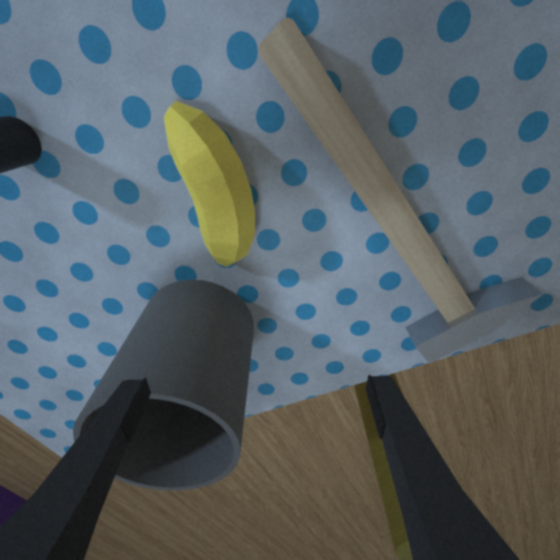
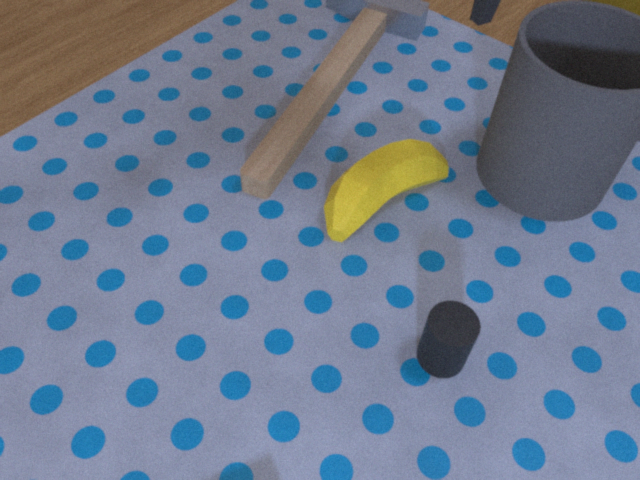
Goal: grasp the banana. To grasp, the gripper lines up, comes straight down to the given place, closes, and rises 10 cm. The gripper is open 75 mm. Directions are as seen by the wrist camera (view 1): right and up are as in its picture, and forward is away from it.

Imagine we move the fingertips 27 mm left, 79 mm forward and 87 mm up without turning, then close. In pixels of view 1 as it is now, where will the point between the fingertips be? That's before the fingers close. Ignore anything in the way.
[221, 192]

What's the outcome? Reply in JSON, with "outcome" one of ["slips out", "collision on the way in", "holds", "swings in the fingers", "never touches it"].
{"outcome": "holds"}
